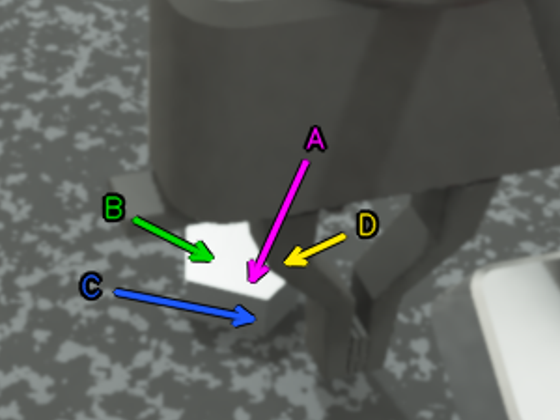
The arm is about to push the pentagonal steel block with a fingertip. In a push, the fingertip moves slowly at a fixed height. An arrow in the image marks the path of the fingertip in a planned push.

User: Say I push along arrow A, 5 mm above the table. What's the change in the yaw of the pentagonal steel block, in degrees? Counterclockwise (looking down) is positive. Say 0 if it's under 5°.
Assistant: 0
